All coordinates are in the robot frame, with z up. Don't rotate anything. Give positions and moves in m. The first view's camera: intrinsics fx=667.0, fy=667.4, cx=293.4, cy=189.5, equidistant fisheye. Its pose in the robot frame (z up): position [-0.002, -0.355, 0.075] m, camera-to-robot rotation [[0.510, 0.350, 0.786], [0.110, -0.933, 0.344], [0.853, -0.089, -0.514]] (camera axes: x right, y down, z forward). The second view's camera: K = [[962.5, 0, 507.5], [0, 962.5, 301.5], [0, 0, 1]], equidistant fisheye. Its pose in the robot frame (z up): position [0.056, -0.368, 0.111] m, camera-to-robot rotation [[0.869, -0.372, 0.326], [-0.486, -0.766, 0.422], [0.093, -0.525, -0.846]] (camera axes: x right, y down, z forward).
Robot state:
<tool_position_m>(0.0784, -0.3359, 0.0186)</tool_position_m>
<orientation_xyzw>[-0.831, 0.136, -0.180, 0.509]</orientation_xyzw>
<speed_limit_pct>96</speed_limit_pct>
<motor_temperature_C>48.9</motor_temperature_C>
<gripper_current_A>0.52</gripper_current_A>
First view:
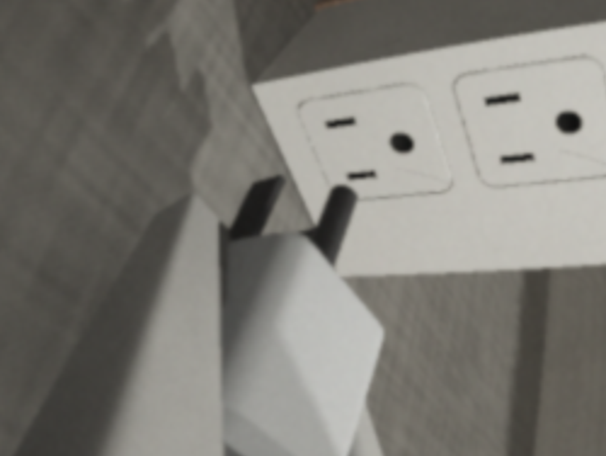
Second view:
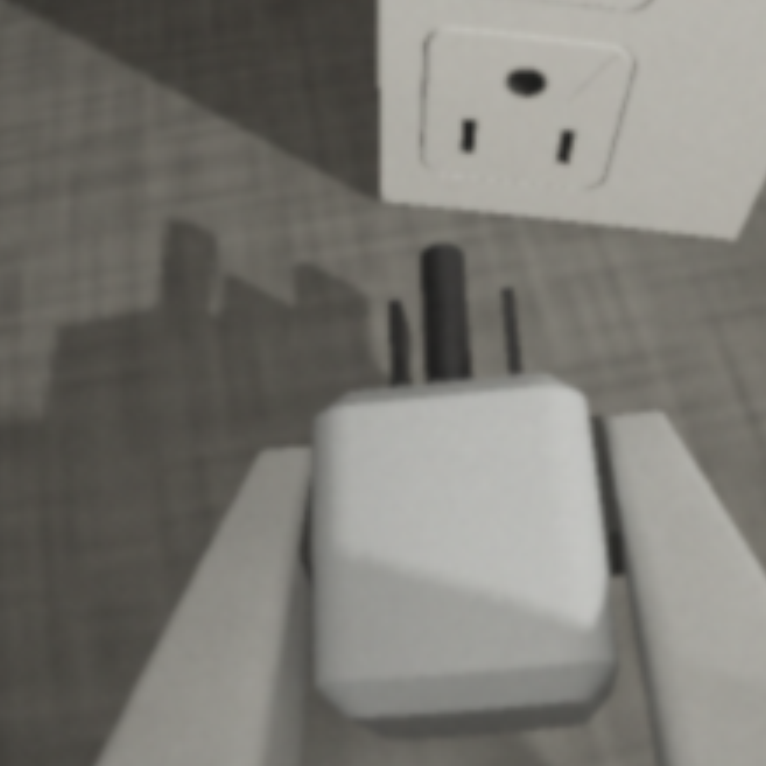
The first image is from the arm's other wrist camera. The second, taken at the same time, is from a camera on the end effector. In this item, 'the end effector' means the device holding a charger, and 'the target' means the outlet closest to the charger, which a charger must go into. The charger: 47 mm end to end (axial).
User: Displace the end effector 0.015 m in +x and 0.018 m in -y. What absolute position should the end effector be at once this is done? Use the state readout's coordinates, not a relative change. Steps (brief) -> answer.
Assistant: Now at (0.0784, -0.3359, 0.0186)
Move by (0.0150, -0.0180, 0.0000)
x: 0.0784 + 0.0150 = 0.0934
y: -0.3359 - 0.0180 = -0.3539
z: 0.0186 + 0.0000 = 0.0186
So: (0.0934, -0.3539, 0.0186)
